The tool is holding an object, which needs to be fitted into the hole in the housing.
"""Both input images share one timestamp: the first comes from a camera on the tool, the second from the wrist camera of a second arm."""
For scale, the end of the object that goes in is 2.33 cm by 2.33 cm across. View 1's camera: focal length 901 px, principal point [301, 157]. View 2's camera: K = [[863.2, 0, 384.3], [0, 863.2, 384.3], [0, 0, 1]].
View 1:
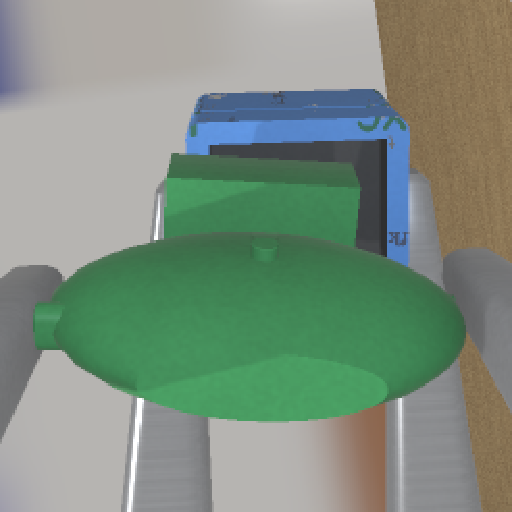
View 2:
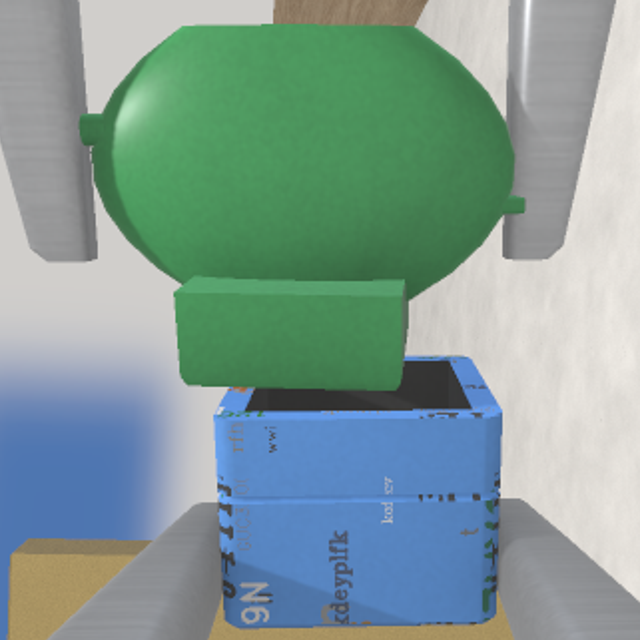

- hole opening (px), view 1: [300, 226]
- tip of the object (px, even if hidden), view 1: [256, 237]
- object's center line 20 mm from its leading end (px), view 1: [259, 308]
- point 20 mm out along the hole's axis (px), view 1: [310, 280]
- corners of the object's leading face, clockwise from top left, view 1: [176, 155], [345, 163], [330, 313], [170, 307]
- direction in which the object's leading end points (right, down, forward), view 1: [-0.07, -0.32, 0.94]
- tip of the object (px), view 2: [306, 357]
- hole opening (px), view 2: [358, 383]
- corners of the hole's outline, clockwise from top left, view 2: [266, 361], [449, 360], [472, 409], [243, 412]
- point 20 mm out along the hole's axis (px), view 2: [356, 212]
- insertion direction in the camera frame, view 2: [0.00, 0.97, 0.24]
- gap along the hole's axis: 3.2 mm
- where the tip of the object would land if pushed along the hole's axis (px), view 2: [307, 383]
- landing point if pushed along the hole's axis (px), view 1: [256, 229]

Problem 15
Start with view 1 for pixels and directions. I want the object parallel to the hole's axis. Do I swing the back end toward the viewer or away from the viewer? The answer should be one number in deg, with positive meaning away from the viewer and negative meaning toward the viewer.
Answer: -5.1

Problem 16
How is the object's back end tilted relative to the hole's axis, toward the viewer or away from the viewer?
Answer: away

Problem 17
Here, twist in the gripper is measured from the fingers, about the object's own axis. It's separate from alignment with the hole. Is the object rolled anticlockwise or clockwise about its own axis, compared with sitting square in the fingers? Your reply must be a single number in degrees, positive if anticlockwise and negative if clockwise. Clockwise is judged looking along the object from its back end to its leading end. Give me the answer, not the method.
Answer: -5.3

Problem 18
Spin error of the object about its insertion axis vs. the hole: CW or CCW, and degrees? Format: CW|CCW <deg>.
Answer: CW 5.3

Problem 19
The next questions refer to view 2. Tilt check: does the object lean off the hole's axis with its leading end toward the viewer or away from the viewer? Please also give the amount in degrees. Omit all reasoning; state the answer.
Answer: 5.1° away

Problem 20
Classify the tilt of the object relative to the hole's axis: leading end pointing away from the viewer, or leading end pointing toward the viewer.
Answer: away

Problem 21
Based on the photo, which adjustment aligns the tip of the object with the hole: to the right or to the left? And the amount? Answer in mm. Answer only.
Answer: 6.1 mm right

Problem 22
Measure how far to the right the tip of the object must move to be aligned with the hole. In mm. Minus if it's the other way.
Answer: 6.1
